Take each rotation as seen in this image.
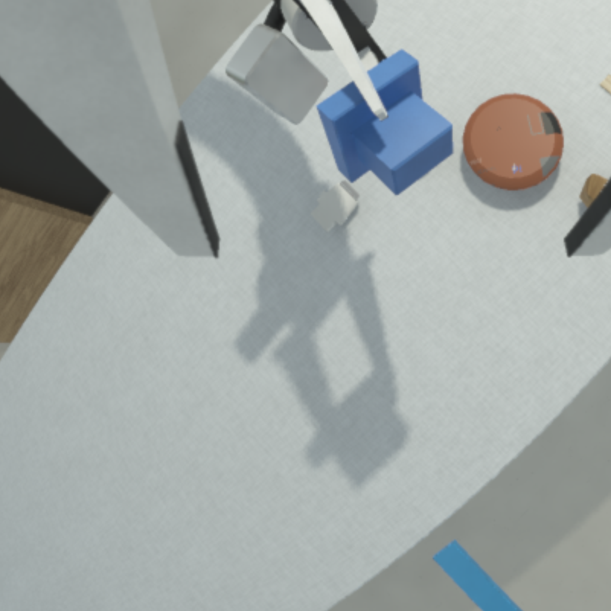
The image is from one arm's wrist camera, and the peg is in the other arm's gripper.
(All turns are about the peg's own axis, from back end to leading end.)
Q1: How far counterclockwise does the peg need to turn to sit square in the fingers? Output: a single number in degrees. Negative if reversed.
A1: 19
